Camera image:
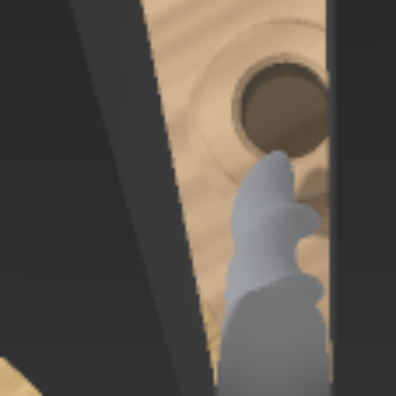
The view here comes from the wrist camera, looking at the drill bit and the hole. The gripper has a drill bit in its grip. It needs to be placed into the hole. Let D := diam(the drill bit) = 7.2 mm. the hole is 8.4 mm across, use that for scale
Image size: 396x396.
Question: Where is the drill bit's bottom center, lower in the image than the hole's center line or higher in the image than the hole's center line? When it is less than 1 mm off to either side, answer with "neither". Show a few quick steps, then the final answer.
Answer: Bottom at (276, 191), hole at (286, 110)
Gap along the axis ≈ 4.8 mm
Pushed straight in, it lands at (277, 192)
Its miss has a component of 81.7 px down in the image
Scale that way ≈ 11.58 px/mm
Offset = 81.7 / 11.58 = 7.1 mm
Final answer: Lower

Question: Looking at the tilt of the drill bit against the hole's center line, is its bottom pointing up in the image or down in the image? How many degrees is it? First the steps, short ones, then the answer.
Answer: Bottom at (276, 191)
30 mm back along its center line: (274, 302)
If it were straight, that would be at (268, 184)
The difference has a component of 117.9 px down in the image
At about 14.29 px/mm, that's 117.9 / 14.29 = 8.3 mm
Its tail end leans asin(8.3 / 30) = 16° that way, so its bottom points up in the image
Final answer: 16° up

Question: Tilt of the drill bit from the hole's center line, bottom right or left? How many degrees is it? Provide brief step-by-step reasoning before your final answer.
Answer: Bottom at (276, 191)
30 mm back along its center line: (274, 302)
If it were straight, that would be at (268, 184)
The difference has a component of 4.3 px right
At about 14.14 px/mm, that's 4.3 / 14.14 = 0.3 mm
Its tail end leans asin(0.3 / 30) = 1° that way, so its bottom points left
Final answer: 1° left
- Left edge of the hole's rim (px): (239, 110)
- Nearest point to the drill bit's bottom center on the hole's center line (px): (286, 107)
